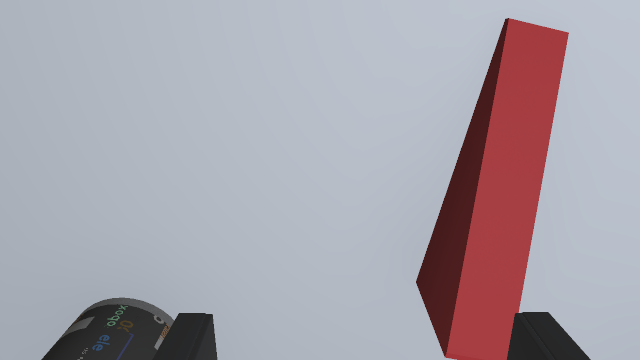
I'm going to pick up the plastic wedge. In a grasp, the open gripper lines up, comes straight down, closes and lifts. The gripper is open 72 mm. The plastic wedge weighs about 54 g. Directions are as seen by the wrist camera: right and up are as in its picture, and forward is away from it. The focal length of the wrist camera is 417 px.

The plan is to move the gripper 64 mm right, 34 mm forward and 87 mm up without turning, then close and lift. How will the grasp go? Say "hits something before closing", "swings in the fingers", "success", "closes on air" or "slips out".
closes on air

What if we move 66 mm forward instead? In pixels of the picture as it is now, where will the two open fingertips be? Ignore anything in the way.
(256, 282) and (434, 282)
